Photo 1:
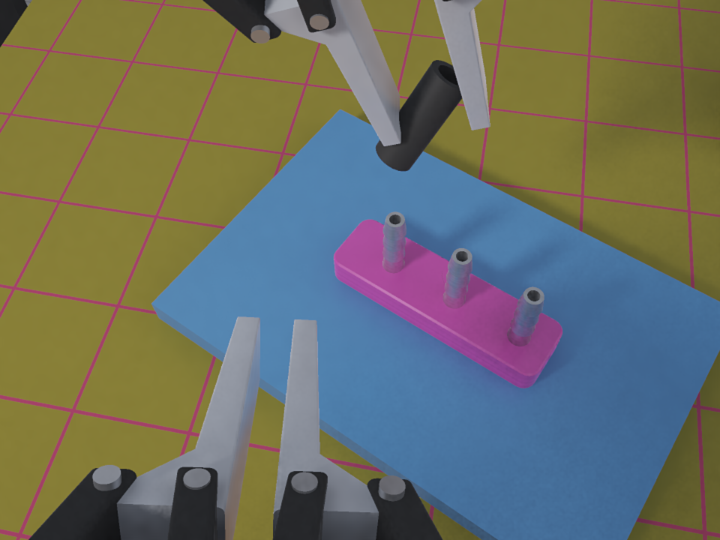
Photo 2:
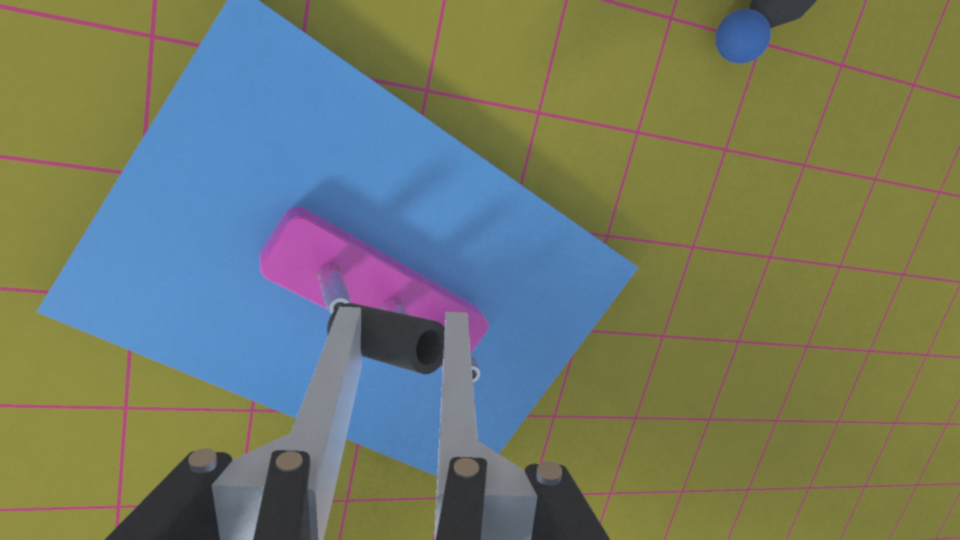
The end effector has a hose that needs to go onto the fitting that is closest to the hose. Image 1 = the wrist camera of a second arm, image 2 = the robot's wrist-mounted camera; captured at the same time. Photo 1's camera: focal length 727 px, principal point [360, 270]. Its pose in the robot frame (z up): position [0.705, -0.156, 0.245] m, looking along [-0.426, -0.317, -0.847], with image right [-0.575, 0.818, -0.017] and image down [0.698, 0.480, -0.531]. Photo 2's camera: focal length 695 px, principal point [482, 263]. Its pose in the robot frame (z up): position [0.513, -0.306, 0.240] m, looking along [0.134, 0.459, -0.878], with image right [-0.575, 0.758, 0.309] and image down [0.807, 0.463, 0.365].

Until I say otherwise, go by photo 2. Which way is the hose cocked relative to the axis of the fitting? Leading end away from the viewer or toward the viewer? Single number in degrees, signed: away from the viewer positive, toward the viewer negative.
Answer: +5

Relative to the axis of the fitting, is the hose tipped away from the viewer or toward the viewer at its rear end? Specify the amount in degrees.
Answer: 5° toward

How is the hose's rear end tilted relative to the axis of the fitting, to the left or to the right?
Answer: Right

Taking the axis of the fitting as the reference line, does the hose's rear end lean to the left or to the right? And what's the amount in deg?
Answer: 31° right

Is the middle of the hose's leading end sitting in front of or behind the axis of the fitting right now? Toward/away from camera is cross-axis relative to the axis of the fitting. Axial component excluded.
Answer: In front

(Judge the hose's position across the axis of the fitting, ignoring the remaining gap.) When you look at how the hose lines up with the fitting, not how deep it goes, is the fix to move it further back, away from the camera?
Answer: Yes
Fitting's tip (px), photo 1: [395, 219]
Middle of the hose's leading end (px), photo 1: [393, 157]
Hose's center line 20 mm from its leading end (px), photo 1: [426, 109]
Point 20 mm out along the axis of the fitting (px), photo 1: [396, 182]
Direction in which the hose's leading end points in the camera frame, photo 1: [-0.48, 0.62, 0.63]
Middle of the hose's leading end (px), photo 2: [346, 326]
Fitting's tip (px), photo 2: [340, 308]
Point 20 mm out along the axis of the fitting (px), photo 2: [349, 337]
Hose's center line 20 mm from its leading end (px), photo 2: [393, 338]
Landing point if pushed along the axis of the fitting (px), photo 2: [335, 289]
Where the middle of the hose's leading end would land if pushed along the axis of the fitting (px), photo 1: [391, 204]
